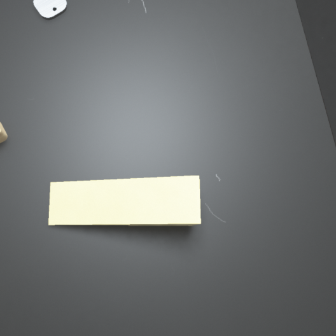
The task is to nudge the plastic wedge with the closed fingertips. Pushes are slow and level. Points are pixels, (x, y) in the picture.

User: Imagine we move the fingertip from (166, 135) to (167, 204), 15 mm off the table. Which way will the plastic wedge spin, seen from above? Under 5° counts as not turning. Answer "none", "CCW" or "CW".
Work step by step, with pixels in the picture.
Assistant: In the picture, it goes mostly down.
The center of mass is at (141, 202).
The push's line passes right of the center of mass.
Pushing down, right of the center of mass, turns it clockwise.
Answer: CW
